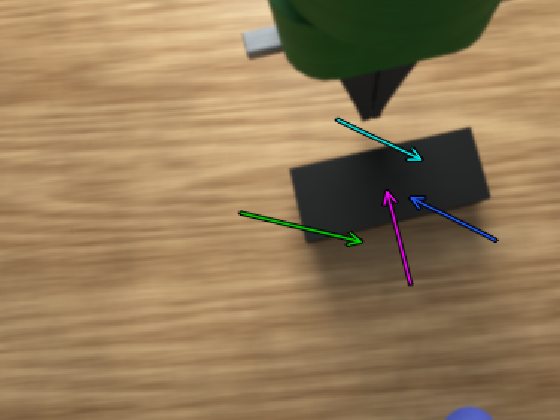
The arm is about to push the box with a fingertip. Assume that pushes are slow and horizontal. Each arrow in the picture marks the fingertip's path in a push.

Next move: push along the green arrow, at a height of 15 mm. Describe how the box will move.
It slides, and turns counterclockwise by about 20° (seen from above).
